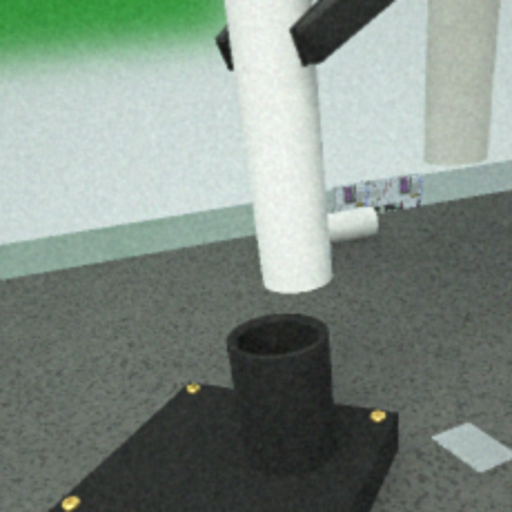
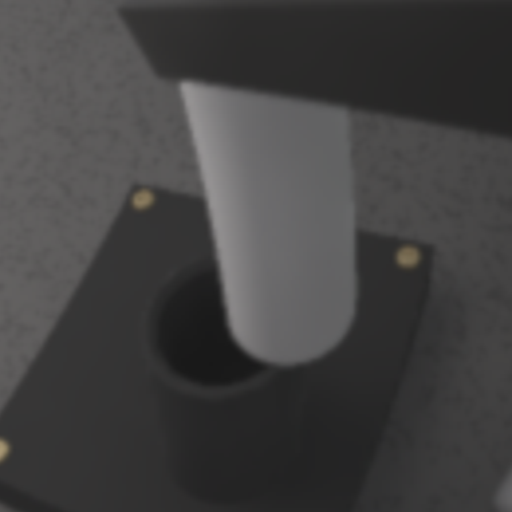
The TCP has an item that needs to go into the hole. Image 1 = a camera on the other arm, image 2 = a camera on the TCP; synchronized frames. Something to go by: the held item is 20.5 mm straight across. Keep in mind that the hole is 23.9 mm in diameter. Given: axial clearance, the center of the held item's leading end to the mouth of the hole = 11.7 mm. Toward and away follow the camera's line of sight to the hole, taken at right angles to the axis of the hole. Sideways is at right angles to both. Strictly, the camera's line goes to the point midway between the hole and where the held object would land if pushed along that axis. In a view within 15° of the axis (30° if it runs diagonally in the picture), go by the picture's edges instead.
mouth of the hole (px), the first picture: (277, 333)
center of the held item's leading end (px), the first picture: (297, 278)
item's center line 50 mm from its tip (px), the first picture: (278, 95)
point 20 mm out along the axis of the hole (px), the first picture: (269, 267)
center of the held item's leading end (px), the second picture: (292, 305)
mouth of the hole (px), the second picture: (222, 319)
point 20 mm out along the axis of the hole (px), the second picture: (213, 242)
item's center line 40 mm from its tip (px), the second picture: (267, 105)
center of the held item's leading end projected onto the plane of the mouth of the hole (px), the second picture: (292, 348)
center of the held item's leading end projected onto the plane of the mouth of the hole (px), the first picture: (301, 315)

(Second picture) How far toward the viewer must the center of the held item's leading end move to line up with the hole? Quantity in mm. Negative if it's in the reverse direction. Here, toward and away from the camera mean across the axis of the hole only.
-7.4

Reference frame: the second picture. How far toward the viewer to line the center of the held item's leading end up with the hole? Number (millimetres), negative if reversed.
-7.4

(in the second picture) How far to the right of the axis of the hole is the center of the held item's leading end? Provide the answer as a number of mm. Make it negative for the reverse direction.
11.8
